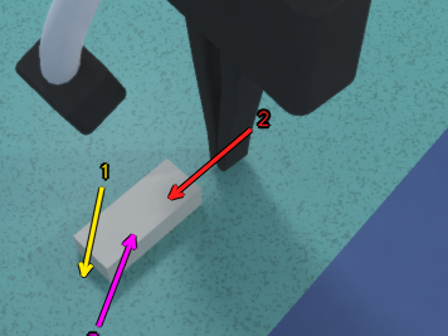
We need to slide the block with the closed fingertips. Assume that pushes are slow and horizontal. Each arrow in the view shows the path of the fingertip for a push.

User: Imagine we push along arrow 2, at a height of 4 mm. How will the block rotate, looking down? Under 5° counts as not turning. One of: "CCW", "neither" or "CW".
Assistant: neither
